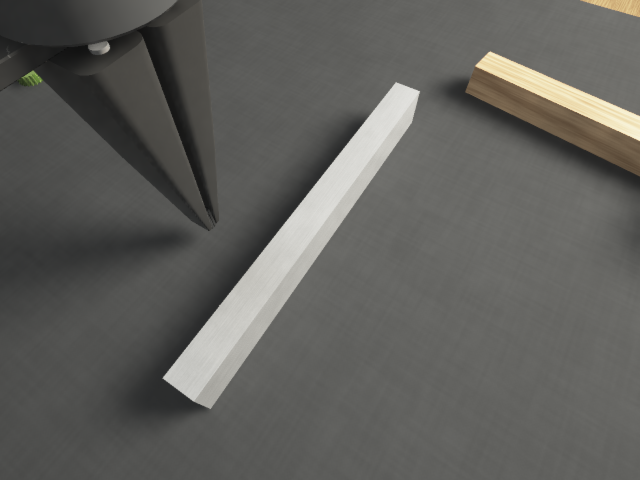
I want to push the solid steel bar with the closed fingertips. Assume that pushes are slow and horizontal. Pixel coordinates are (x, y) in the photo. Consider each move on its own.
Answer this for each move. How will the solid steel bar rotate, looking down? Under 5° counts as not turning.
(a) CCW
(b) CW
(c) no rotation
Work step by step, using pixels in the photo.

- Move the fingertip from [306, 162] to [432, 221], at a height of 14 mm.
Center of mass: [319, 217]
Looking along the push, its line passes 30 mm left of the center of mass.
Pushing on the left turns it clockwise.
Answer: b

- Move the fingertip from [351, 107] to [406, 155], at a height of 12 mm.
Center of mass: [319, 217]
Looking along the push, its line passes 73 mm left of the center of mass.
Pushing on the left turns it clockwise.
Answer: b
